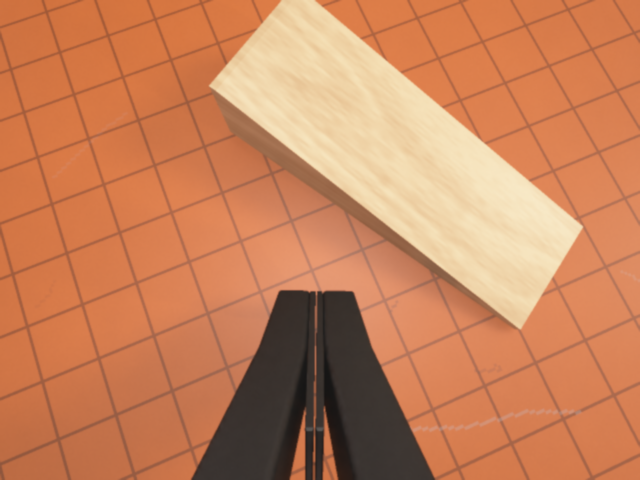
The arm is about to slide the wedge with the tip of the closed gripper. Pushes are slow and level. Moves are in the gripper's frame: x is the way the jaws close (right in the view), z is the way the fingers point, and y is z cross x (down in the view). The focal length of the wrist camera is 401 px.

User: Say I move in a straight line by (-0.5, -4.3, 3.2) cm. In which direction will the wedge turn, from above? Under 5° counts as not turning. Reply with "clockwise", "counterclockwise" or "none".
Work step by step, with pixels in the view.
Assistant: The push goes from (316, 316) to (300, 107).
In the view, it goes mostly up.
The center of mass is at (367, 143).
The push's line passes left of the center of mass.
Pushing up, left of the center of mass, turns it clockwise.
Answer: clockwise
